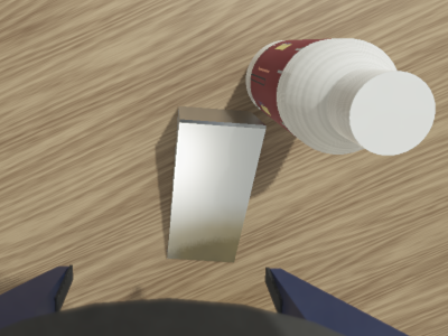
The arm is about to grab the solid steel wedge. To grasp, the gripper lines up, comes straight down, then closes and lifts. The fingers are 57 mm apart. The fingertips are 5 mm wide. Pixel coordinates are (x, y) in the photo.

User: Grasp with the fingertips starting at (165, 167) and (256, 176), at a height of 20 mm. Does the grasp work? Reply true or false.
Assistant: true
